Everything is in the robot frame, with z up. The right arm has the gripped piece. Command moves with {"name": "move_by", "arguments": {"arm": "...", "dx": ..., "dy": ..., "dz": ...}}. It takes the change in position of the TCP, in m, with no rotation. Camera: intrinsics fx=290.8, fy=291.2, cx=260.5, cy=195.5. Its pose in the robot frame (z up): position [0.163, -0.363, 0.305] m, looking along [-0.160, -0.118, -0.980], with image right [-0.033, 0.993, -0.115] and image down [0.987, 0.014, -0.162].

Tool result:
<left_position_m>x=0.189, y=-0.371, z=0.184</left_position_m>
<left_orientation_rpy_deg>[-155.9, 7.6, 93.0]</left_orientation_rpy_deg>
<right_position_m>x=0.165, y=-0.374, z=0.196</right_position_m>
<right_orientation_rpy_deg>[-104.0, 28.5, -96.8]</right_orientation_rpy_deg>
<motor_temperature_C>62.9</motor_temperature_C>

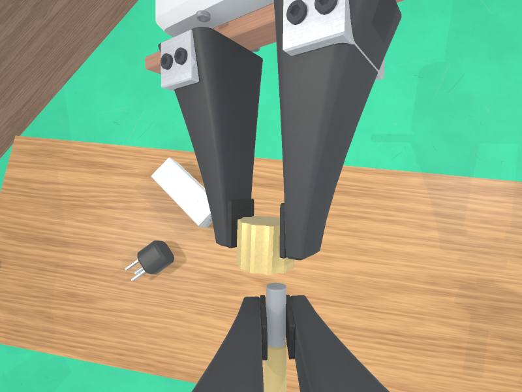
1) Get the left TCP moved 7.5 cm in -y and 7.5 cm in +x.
{"name": "move_by", "arguments": {"arm": "left", "dx": 0.075, "dy": -0.075, "dz": 0.000}}
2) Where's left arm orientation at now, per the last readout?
[-155.9, 7.6, 93.0]
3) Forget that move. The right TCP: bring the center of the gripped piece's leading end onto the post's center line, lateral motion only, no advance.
{"name": "move_by", "arguments": {"arm": "right", "dx": 0.000, "dy": 0.004, "dz": 0.000}}
